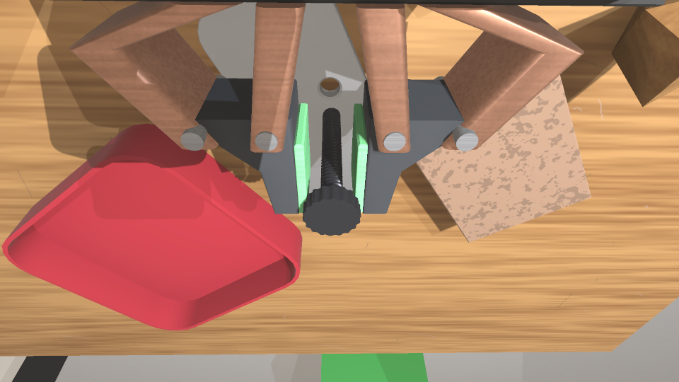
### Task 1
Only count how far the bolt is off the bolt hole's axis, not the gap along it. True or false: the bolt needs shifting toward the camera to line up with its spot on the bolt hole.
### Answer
False
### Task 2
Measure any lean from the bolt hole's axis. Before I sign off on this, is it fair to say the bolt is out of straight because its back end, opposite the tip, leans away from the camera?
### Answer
Yes
